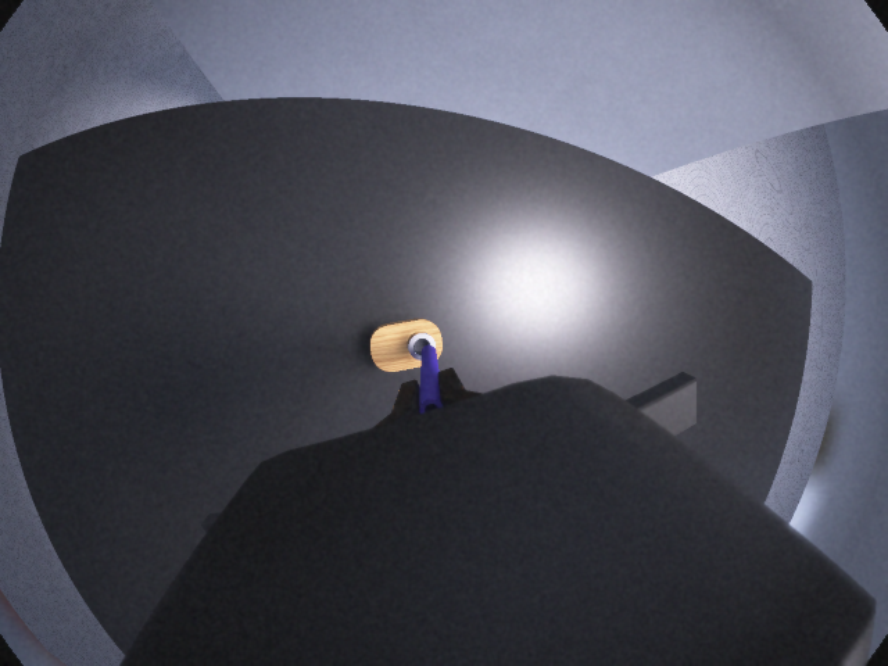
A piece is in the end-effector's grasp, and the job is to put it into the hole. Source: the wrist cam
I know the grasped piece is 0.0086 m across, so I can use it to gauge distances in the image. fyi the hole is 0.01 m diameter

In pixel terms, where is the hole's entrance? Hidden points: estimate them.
(422, 347)
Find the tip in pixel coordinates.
(428, 352)
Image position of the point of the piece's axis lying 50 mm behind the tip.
(430, 381)
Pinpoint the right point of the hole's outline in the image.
(430, 346)
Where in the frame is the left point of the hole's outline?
(413, 347)
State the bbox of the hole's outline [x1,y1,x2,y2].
[413, 338, 430, 355]
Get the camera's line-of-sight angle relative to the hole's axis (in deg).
11.5 deg
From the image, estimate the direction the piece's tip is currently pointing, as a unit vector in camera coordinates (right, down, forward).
[-0.06, -0.19, 0.98]
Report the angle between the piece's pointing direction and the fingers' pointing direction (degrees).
0.0 deg
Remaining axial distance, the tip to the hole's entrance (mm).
Unclear when looking along the axis: about 0 to 13 mm. A side view would settle it.
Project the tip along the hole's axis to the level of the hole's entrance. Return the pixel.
(427, 350)
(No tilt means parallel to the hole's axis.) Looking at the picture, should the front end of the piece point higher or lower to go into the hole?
lower
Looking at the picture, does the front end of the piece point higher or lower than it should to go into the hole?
higher
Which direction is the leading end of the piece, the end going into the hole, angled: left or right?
right
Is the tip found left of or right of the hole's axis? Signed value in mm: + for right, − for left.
2.9
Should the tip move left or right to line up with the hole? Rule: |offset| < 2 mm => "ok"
left
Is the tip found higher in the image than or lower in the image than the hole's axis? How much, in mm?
lower, 2.1 mm
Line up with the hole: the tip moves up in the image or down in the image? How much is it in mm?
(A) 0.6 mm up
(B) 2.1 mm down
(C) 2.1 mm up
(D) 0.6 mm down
C
